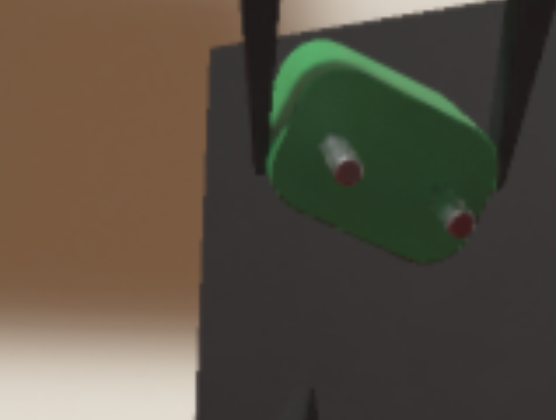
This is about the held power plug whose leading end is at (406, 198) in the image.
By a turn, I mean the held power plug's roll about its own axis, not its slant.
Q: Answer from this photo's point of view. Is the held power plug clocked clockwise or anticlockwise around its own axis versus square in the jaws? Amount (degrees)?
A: 21° clockwise
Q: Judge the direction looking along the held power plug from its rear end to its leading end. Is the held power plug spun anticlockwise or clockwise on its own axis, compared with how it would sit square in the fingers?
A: Anticlockwise
